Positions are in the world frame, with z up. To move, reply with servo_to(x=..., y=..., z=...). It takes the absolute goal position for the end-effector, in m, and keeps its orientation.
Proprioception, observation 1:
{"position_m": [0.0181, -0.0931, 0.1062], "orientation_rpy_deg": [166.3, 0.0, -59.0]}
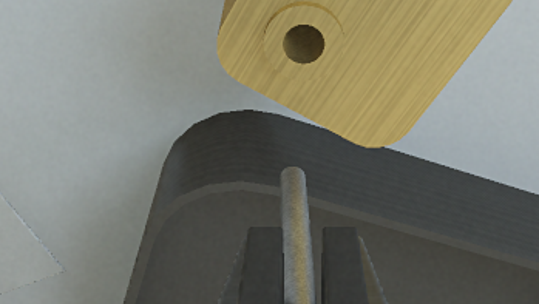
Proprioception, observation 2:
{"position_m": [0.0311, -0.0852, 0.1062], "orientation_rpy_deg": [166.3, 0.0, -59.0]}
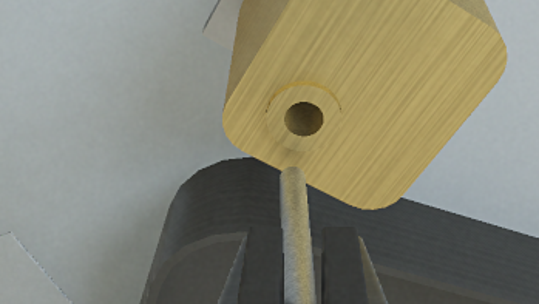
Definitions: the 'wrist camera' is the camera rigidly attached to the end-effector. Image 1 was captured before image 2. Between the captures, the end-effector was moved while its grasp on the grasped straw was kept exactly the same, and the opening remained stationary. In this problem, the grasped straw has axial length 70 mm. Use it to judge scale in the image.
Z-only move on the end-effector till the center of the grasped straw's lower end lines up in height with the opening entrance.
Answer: servo_to(x=0.0311, y=-0.0852, z=0.1032)
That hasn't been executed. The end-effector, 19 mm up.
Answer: servo_to(x=0.0311, y=-0.0852, z=0.1252)
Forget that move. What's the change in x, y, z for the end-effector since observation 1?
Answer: [0.0130, 0.0079, 0.0000]
